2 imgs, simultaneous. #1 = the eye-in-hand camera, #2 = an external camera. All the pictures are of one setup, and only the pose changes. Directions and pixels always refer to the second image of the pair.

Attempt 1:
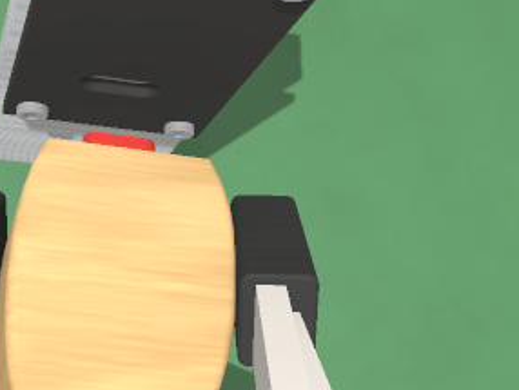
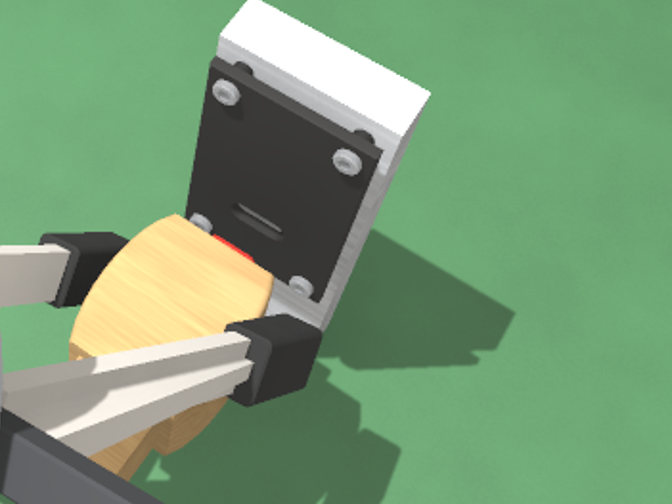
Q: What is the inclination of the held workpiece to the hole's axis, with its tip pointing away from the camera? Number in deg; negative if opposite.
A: 2
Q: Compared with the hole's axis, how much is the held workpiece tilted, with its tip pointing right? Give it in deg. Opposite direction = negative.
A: 2
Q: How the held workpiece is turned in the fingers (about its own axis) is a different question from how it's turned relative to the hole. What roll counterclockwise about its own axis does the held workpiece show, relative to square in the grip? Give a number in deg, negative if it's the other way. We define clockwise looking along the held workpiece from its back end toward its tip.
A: -15
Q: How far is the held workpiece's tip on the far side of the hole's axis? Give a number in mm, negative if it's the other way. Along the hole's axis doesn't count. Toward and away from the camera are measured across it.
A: -2.9
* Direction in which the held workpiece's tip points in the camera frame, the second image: [0.59, -0.63, 0.51]

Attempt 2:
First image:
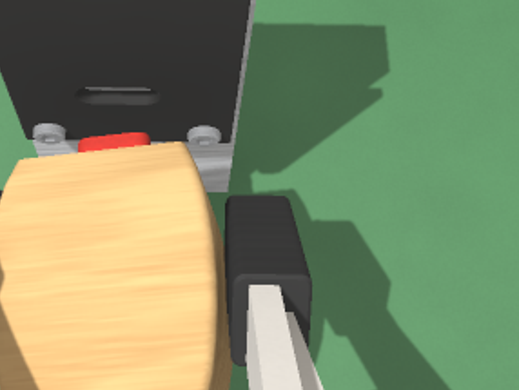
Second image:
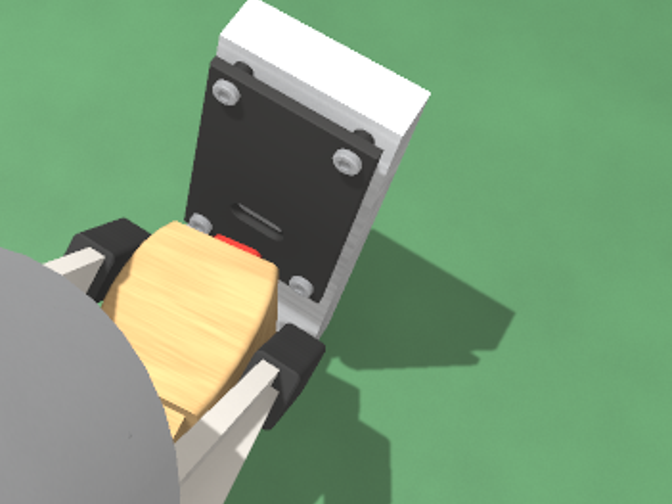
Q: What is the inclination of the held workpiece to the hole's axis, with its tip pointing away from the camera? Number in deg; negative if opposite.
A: -1
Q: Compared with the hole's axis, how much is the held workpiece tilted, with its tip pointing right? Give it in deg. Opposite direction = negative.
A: -5
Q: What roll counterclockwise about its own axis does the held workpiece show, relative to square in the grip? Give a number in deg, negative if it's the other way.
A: 8
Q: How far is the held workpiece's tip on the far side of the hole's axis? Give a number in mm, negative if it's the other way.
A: 1.6
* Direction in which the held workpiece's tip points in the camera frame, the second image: [0.50, -0.72, 0.49]

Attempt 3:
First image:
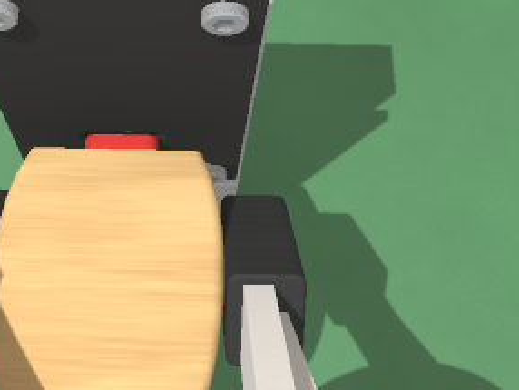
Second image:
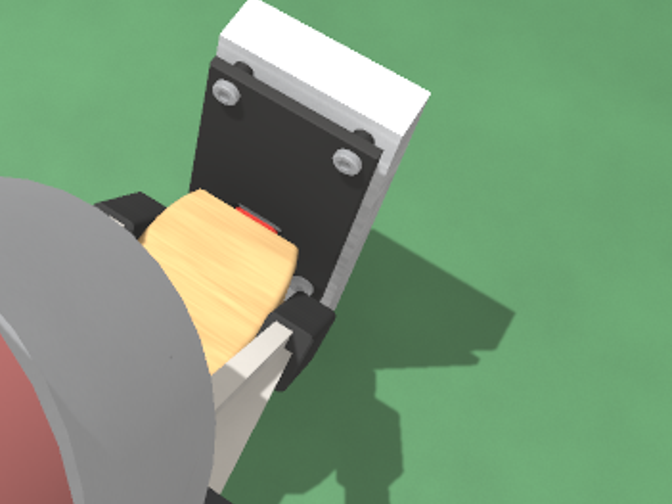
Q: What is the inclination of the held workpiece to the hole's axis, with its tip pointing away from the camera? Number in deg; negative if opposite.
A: 0
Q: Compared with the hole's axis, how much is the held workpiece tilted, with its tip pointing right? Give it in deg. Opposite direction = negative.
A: 0
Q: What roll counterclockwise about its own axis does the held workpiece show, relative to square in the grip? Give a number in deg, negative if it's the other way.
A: 0
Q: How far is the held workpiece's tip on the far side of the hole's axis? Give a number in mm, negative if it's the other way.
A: 0.0
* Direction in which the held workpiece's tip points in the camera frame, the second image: [0.57, -0.66, 0.49]

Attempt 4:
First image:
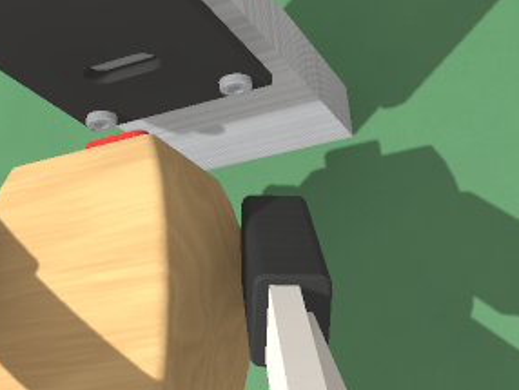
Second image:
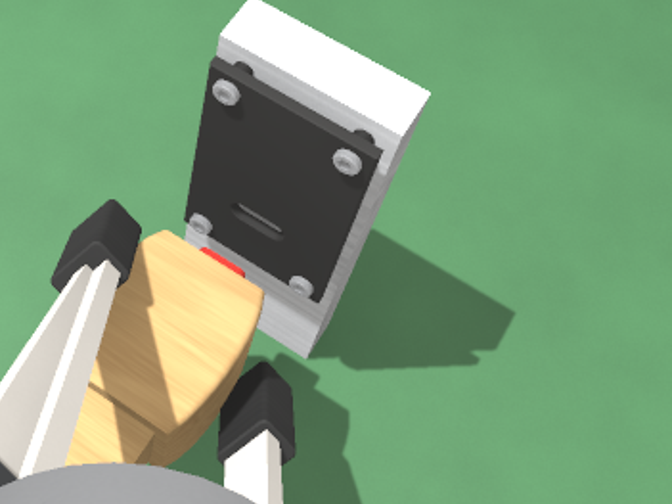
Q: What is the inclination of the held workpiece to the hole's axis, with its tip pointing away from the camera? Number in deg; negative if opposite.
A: 0
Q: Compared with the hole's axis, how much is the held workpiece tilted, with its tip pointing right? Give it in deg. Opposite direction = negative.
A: 0
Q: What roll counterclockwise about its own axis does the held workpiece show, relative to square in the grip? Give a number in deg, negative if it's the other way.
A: 28
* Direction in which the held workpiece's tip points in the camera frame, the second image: [0.57, -0.66, 0.49]

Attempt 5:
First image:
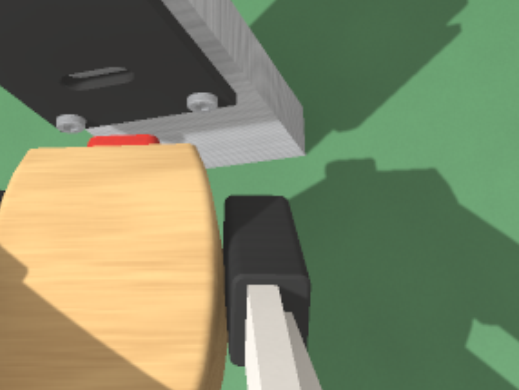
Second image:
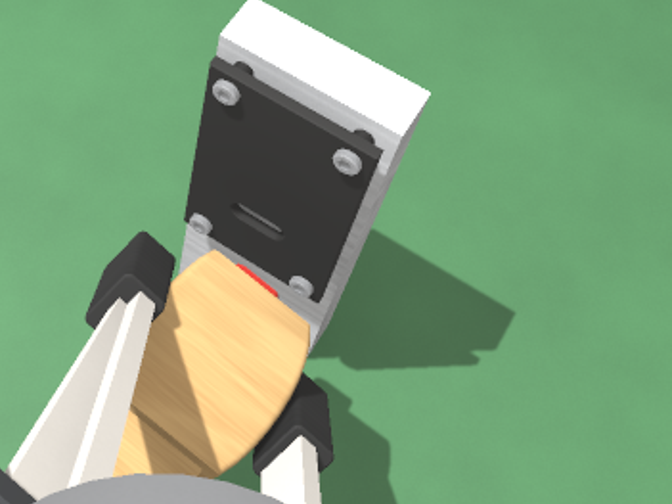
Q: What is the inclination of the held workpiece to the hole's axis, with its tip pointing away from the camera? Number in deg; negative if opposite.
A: 2
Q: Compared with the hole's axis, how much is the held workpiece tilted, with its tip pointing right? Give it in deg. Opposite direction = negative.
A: -1
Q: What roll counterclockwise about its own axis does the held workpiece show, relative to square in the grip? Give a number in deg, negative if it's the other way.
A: 6
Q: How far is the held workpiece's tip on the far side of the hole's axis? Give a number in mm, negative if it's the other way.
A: -5.9
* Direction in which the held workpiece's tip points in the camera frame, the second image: [0.55, -0.66, 0.51]
